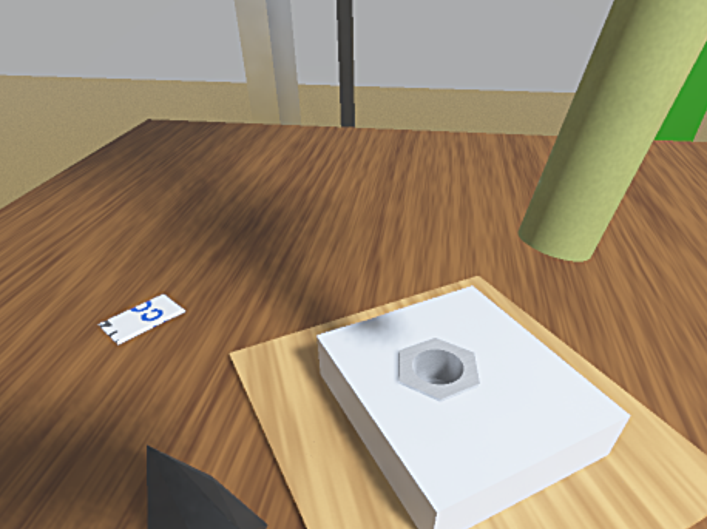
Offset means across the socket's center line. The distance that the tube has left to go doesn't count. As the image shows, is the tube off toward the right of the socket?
Yes
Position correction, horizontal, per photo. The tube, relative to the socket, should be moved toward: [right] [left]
Left
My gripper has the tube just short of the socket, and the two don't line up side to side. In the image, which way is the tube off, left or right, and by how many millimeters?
Right, 21.8 mm
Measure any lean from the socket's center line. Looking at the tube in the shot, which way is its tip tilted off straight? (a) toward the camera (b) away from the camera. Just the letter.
a
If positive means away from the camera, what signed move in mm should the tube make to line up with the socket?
+14.4 mm
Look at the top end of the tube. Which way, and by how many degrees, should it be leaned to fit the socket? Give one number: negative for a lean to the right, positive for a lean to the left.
+9°
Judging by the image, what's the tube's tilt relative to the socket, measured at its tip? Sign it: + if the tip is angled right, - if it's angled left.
-9°
